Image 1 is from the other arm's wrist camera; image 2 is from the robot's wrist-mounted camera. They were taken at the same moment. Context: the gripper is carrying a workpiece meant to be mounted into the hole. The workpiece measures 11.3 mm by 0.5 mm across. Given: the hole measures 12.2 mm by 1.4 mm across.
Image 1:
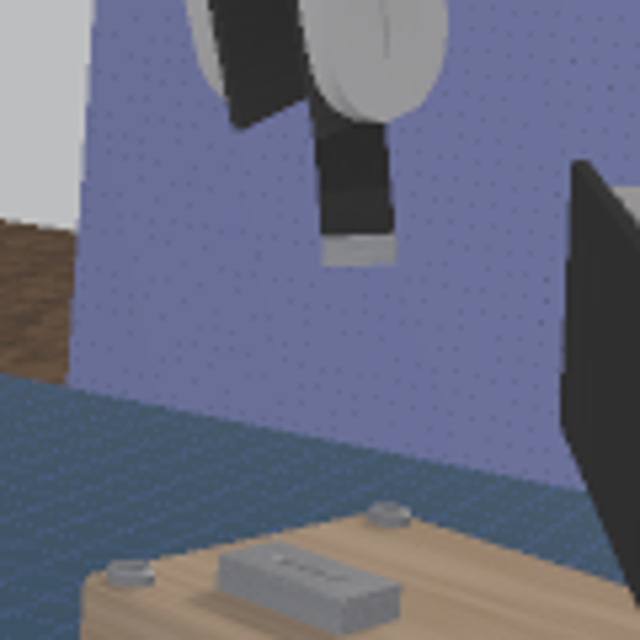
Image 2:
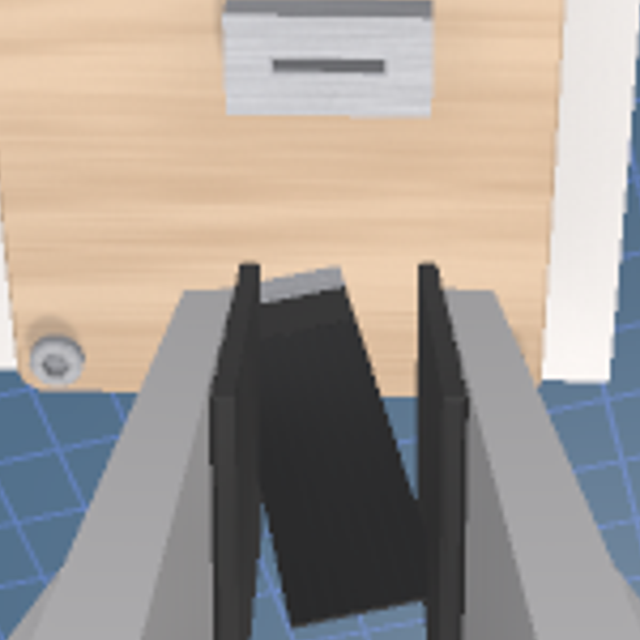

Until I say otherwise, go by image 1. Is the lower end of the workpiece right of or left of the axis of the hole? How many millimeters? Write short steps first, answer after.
Leading end at [360, 265], hole at [309, 568]
Gap along the axis ≈ 42.1 mm
Pushed straight in, it lands at [331, 572]
Its miss has a component of 22.5 px right
Scale that way ≈ 7.38 px/mm
Offset = 22.5 / 7.38 = 3.0 mm
So: Right, 3.0 mm
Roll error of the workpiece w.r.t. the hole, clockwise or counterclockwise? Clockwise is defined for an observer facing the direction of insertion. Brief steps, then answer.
Across its leading end, its midline runs from [325, 267] to [397, 263]
Matched to the hole, that would run from [328, 266] to [393, 264]
So it's rolled about 8° counterclockwise
So: Counterclockwise
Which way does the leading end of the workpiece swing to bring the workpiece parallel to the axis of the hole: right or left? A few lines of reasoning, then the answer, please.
Leading end at [360, 265]
10 mm back along its center line: [354, 189]
If it were straight, that would be at [367, 190]
The difference has a component of 13.6 px left
At about 7.64 px/mm, that's 13.6 / 7.64 = 1.8 mm
Its tail end leans asin(1.8 / 10) = 10° that way, so its leading end points right
So: Left
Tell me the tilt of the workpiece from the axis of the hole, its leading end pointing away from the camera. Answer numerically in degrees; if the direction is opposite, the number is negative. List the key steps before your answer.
If it were straight, the workpiece would be seen about 82° from end-on
It's seen about 87° from end-on
Its tail end leans 87 - 82 = 5° away from the camera, so its leading end points towards the camera
So: -5
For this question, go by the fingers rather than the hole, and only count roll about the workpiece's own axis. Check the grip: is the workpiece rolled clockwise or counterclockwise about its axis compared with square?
Counterclockwise
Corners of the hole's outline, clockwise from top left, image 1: [273, 557], [280, 556], [346, 579], [339, 581]
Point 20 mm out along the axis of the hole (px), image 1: [322, 425]
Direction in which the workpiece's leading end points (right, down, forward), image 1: [0.09, 0.99, 0.08]
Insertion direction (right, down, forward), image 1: [-0.08, 0.98, 0.17]
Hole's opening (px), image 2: [328, 66]
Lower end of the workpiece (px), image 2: [279, 279]
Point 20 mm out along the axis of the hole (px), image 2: [319, 152]
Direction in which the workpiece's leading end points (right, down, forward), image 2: [-0.15, -0.54, 0.83]
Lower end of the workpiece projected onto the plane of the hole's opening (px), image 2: [303, 78]
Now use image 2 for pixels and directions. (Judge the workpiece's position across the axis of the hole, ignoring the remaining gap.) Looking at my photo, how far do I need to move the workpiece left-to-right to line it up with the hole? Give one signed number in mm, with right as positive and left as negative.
+2.5 mm
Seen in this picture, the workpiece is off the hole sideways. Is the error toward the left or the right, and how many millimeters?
Toward the left, 2.5 mm
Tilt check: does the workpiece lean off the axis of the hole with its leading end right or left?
Left
